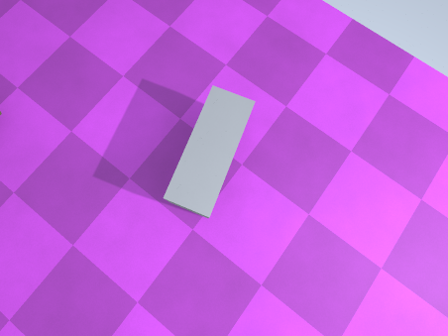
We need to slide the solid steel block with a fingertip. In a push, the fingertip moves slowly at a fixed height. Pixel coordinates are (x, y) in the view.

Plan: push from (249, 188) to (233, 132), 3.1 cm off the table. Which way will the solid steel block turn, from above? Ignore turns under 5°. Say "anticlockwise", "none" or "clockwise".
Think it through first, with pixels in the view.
In the view, it goes mostly up.
The center of mass is at (210, 155). Projected to the push's height, it's at (210, 150).
The push's line passes right of the center of mass.
Pushing up, right of the center of mass, turns it counterclockwise.
Answer: anticlockwise
